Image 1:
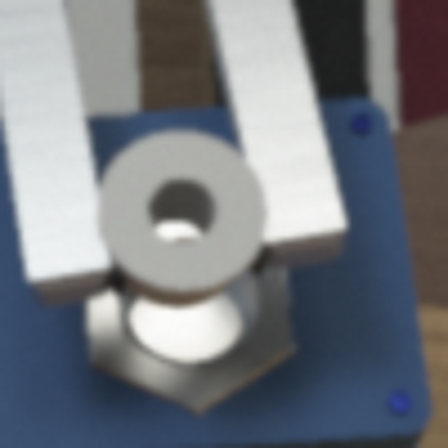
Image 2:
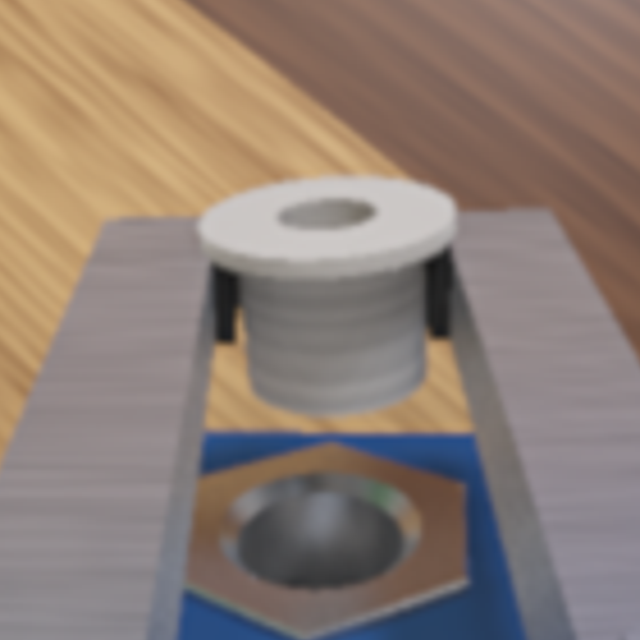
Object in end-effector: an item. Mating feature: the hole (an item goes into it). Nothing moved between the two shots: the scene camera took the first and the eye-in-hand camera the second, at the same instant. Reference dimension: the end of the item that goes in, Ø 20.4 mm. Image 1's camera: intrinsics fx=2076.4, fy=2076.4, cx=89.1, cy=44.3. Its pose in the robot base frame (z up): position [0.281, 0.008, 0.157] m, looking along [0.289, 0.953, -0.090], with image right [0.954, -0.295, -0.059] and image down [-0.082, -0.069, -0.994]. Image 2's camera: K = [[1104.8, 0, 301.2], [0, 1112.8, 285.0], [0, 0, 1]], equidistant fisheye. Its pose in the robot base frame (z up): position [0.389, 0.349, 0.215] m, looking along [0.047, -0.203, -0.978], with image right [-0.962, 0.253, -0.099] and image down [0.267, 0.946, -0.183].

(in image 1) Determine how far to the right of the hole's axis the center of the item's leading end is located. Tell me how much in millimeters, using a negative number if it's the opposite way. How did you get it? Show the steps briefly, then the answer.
Leading end at (175, 253), hole at (187, 300)
Gap along the axis ≈ 21.4 mm
Pushed straight in, it lands at (172, 300)
Its miss has a component of 15.4 px left
Scale that way ≈ 5.65 px/mm
Offset = 15.4 / 5.65 = 2.7 mm
=> -2.7
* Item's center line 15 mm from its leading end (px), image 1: (180, 218)
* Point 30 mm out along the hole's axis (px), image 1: (193, 232)
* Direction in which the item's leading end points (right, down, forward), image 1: [-0.02, 0.46, 0.89]
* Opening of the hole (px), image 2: (319, 527)
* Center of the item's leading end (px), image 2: (337, 373)
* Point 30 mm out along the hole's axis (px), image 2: (310, 303)
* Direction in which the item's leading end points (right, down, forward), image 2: [0.07, 0.93, 0.37]
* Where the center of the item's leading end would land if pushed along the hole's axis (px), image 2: (341, 528)
